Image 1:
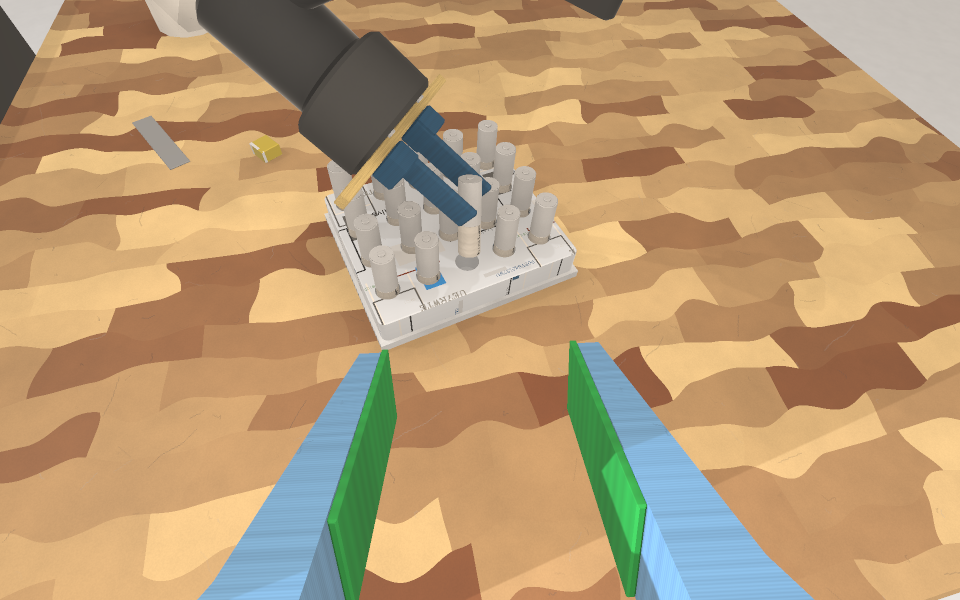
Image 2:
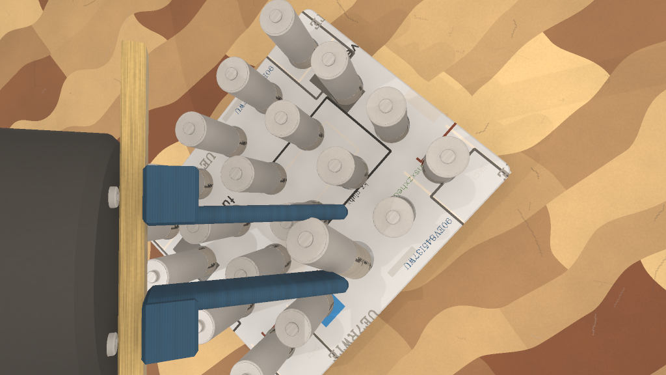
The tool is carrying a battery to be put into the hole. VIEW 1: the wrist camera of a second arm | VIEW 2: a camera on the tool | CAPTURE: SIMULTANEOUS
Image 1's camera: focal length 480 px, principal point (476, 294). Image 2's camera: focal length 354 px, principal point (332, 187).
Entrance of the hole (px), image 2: (356, 258)
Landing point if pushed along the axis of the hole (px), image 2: (358, 258)
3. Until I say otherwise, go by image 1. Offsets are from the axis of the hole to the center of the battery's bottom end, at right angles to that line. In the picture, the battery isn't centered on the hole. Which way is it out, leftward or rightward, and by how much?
Rightward, 1.1 mm
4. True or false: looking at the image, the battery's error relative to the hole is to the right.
True
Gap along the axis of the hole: 9.6 mm
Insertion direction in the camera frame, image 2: [0.22, 0.03, 0.97]
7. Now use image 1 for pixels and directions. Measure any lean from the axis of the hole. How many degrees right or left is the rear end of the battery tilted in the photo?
2° left.
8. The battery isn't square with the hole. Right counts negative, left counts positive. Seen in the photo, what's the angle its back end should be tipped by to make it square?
-2°
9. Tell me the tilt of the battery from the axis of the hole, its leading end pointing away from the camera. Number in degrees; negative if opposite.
-19
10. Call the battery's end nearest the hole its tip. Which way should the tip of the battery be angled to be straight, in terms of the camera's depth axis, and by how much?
Away from the camera, 19°
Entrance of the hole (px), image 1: (467, 261)
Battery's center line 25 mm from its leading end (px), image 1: (469, 217)
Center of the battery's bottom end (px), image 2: (355, 262)
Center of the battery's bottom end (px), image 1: (469, 252)
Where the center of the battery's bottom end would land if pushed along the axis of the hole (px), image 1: (468, 261)
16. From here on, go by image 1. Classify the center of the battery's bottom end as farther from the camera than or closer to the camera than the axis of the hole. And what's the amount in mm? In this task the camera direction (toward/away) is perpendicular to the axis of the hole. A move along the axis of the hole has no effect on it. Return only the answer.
0.3 mm closer
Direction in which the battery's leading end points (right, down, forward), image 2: [0.35, 0.32, 0.88]
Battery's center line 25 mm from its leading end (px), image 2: (335, 252)
